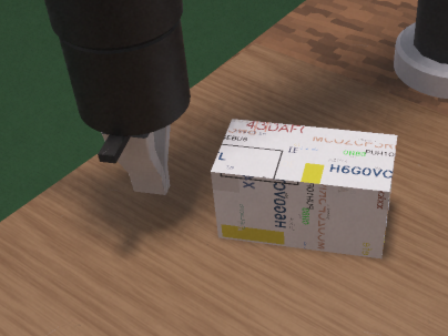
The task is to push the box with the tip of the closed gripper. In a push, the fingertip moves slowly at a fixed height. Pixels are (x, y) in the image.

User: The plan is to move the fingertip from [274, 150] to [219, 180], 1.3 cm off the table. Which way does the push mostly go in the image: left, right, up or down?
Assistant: left

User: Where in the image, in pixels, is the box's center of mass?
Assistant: [305, 187]

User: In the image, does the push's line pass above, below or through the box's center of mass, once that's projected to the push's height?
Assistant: Above it

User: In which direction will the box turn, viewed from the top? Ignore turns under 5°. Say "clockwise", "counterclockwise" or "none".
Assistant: counterclockwise
